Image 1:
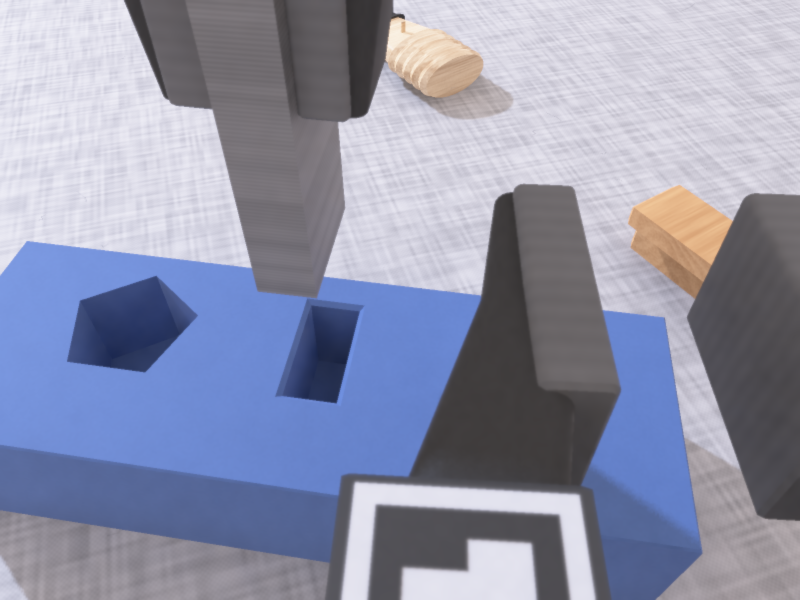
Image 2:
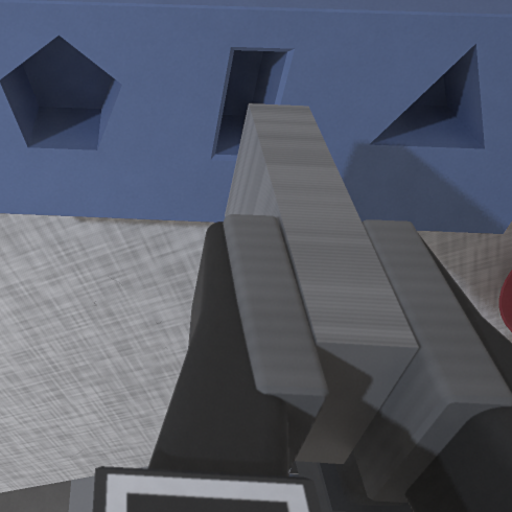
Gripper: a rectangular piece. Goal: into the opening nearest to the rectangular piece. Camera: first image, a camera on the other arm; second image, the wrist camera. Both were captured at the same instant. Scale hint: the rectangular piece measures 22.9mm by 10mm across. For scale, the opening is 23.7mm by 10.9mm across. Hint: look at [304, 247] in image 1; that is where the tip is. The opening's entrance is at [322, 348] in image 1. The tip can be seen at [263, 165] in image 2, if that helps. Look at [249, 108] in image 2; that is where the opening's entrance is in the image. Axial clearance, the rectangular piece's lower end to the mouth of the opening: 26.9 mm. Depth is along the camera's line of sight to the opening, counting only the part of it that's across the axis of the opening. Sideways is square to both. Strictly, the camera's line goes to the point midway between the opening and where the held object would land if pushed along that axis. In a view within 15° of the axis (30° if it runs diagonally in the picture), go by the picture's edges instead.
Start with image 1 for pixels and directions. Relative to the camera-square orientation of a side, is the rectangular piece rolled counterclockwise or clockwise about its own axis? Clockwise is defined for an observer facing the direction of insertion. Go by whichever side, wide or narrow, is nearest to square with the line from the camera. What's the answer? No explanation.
Clockwise
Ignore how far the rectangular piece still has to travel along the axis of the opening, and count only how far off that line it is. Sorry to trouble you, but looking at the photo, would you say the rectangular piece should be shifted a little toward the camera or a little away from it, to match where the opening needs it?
toward
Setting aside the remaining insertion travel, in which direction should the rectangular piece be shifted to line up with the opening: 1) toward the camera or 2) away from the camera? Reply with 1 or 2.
1
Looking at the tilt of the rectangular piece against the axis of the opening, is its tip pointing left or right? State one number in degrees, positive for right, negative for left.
0.8
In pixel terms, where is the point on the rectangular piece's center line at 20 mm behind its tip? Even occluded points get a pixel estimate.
[289, 152]
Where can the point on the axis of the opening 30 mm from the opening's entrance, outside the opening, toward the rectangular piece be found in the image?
[309, 242]
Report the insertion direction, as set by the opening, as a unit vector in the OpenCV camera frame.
[-0.01, 0.66, 0.75]
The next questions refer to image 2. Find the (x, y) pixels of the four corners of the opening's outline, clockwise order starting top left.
[234, 52], [288, 53], [262, 158], [215, 156]
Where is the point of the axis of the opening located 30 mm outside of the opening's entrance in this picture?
[272, 182]
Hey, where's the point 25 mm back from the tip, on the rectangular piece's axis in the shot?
[287, 250]
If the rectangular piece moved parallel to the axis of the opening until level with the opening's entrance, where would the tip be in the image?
[243, 100]
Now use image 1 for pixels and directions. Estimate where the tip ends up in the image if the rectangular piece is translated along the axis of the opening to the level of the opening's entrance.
[316, 340]
